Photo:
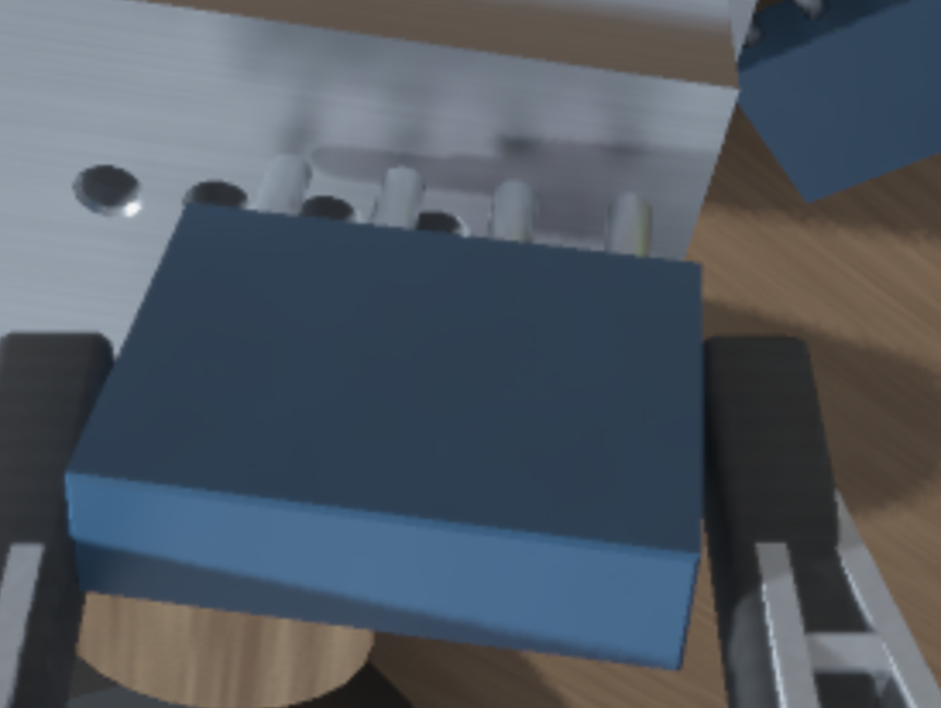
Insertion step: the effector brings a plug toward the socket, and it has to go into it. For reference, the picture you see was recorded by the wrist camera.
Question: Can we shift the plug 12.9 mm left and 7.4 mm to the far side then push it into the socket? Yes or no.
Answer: No. Tilt the plug's tail end 5° right and 6° to the far side, pivoting on its leading end. Turn it 6° clockwise, as seen from its tail end. Then make that move, and slide it straight in.
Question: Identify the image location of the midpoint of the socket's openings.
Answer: [273, 214]
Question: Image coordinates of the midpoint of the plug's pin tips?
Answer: [459, 191]
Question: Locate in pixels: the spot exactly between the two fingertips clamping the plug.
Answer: [408, 366]
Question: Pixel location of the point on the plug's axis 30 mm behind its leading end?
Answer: [383, 542]
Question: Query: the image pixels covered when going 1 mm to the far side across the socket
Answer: 9.6
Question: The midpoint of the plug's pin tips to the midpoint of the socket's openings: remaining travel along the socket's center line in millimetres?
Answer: 2.6 mm
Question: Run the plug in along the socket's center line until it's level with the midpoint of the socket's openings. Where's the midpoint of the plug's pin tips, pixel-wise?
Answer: [461, 165]
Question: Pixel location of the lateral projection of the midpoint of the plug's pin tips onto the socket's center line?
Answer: [267, 240]
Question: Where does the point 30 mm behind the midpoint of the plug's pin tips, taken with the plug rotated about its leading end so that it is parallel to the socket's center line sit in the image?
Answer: [427, 585]
